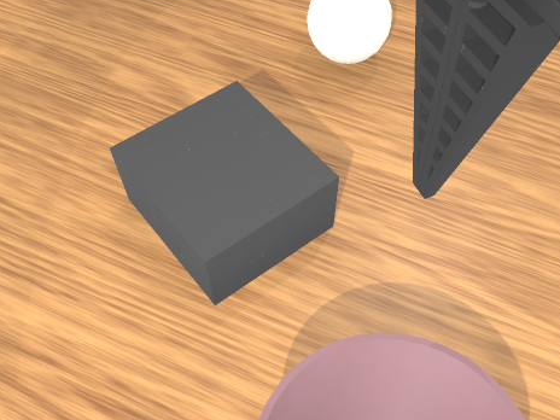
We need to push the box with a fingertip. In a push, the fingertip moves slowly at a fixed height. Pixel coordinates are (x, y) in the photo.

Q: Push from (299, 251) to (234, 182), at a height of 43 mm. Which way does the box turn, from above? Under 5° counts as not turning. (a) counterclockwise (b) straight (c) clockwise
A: b
